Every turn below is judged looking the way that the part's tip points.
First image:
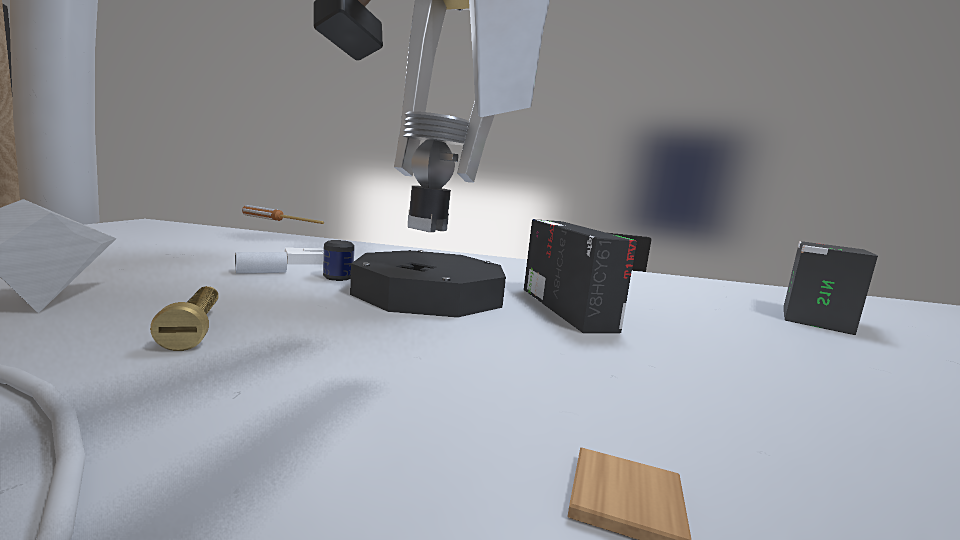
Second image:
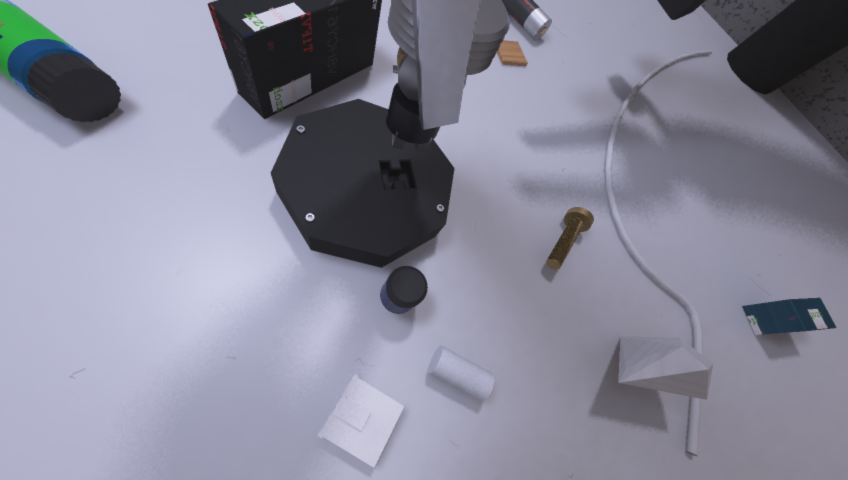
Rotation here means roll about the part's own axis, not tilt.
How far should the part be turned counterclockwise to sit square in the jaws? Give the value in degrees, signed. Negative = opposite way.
+10

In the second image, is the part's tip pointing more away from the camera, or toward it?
Away
